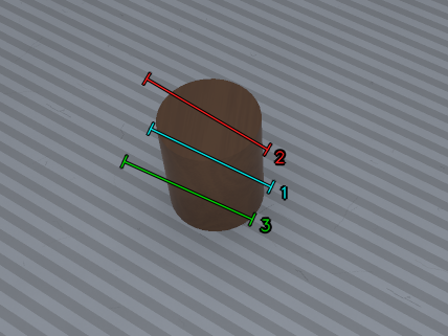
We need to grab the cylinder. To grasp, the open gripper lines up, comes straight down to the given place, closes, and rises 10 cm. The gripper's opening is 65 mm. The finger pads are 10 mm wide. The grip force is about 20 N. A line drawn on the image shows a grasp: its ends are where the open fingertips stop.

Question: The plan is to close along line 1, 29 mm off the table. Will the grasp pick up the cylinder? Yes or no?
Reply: Yes
